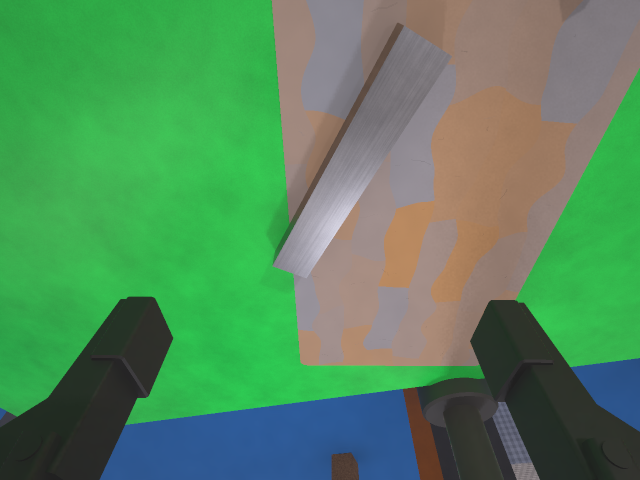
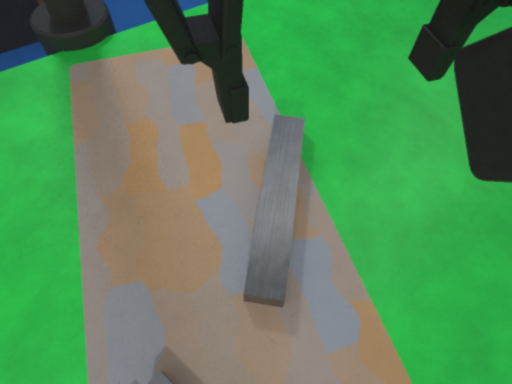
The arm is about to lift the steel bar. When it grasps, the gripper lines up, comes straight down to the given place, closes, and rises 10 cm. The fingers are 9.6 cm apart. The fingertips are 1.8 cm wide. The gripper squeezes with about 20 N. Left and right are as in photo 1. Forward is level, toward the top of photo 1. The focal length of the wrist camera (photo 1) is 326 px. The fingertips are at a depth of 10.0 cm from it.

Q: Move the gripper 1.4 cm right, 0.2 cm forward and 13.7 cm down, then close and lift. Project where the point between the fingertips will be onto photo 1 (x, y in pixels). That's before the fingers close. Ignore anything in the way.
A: (344, 143)

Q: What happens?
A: It swings in the fingers, since they grip too far from its center of mass.
